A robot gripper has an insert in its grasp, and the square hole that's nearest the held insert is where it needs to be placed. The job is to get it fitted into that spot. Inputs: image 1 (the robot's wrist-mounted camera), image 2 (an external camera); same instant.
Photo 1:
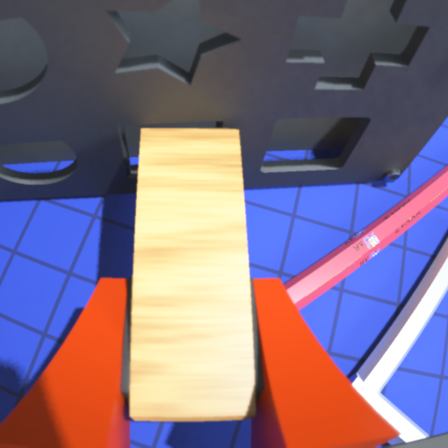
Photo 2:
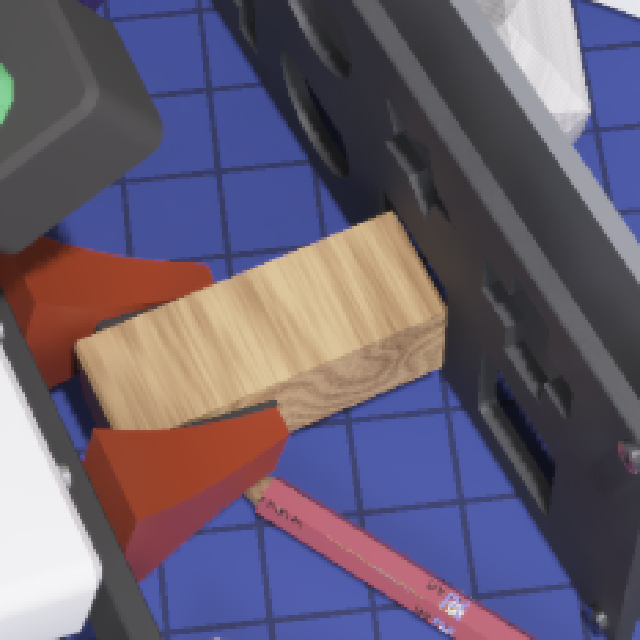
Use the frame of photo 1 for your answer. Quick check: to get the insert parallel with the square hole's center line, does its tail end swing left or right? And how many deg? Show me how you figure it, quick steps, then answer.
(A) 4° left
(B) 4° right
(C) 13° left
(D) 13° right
Tip at [188, 152]
50 mm back along its center line: [190, 335]
If it were straight, that would be at [204, 335]
The difference has a component of 13.6 px left
At about 4.31 px/mm, that's 13.6 / 4.31 = 3.2 mm
Its tail end leans asin(3.2 / 50) = 4° that way, so its tip points right
Answer: B

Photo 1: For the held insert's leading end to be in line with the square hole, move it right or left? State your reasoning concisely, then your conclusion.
Tip at [188, 152], square hole at [171, 152]
Gap along the axis ≈ 0.9 mm
Pushed straight in, it lands at [188, 150]
Its miss has a component of 17.5 px right
Scale that way ≈ 3.58 px/mm
Offset = 17.5 / 3.58 = 4.9 mm
Answer: Left

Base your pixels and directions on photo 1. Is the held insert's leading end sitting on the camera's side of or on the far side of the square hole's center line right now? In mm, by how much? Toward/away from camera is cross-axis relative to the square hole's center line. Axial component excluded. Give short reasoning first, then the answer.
Photo 1: tip at [188, 152], square hole at [171, 152]
Photo 2: tip at [420, 288], square hole at [412, 269]
Let g be the gap along the axis, d the offset away from photo 1's camera, and s the offset to the right in photo 1
s ≈ 4.9 mm
In photo 1 it looks 0.5 mm out along the axis: 0.84 g + 0.54 d - 0.01 s = 0.5
In photo 2 it looks 4.2 mm across the axis (down is positive): 0.45 d + 0.89 s = 4.2
Solving: g = 0.9 mm, d = -0.4 mm
Answer: 0.4 mm to the camera's side

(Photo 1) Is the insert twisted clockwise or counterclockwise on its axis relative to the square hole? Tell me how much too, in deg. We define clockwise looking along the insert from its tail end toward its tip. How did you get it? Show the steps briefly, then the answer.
Across its tip, its midline runs from [147, 152] to [229, 153]
Matched to the square hole, that would run from [147, 152] to [229, 153]
So it's rolled about 0°
Answer: 0°
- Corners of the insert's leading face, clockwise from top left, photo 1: [145, 128], [234, 129], [225, 173], [149, 173]
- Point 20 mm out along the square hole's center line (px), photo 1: [175, 217]
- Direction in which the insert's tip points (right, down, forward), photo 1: [-0.01, -0.88, 0.48]
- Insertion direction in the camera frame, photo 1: [-0.07, -0.88, 0.48]
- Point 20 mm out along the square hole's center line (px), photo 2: [325, 311]
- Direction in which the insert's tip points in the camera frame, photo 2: [0.91, -0.38, 0.20]
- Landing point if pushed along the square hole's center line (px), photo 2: [424, 286]

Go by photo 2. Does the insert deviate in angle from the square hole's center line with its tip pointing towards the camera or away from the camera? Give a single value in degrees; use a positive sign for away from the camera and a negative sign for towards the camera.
-1

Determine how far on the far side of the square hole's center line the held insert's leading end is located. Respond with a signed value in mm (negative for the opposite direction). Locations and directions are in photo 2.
-2.5

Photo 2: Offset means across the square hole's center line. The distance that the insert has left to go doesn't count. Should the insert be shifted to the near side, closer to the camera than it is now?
No
